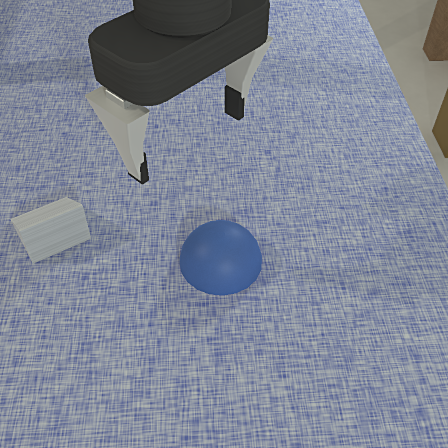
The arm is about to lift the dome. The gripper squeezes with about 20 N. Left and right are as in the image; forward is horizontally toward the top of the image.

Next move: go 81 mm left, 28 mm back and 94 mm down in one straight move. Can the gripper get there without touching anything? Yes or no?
Yes
